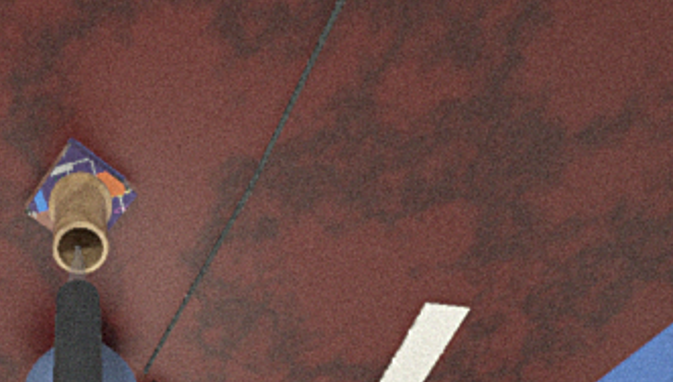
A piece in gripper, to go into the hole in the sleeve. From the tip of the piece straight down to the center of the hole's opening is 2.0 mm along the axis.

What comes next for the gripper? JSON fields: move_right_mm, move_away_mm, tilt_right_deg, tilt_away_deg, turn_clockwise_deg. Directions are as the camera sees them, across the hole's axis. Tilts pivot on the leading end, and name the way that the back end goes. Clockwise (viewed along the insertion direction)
{"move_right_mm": 0.8, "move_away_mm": 1.4, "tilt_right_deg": 0, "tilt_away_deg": 0, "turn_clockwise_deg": 0}

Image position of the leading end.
[77, 248]

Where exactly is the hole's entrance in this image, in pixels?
[80, 249]

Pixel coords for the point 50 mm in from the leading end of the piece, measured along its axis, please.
[77, 345]

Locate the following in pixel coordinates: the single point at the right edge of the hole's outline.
[103, 249]

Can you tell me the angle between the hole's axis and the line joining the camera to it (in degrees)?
28°

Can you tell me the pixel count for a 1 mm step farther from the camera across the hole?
3.0

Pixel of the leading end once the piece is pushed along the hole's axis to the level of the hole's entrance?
[77, 245]

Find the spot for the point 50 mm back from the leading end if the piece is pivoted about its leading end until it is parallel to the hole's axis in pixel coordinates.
[77, 346]

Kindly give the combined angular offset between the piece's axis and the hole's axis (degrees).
0°
